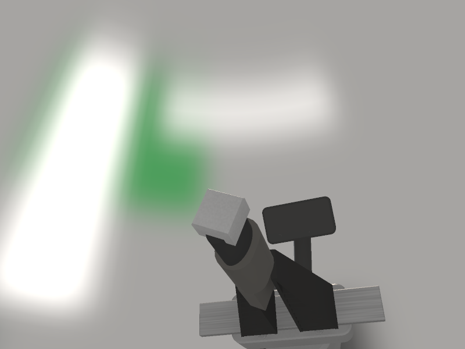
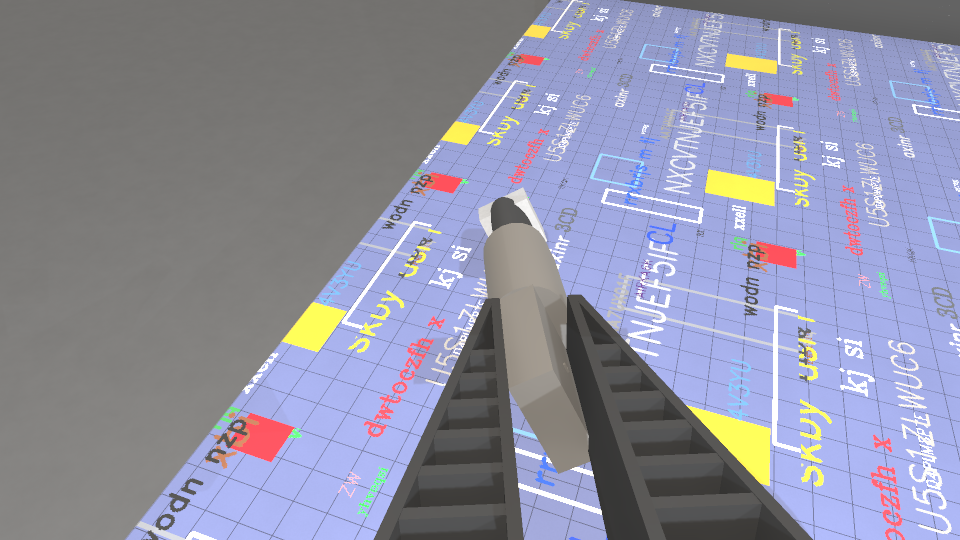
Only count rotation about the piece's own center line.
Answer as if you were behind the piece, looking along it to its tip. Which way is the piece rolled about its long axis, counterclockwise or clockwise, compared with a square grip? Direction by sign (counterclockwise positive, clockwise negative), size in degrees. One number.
+24
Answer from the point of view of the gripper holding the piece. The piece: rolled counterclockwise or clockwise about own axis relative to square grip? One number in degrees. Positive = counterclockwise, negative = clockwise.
+24
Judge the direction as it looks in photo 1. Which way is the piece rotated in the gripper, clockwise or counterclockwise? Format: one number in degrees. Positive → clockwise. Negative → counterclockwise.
+24
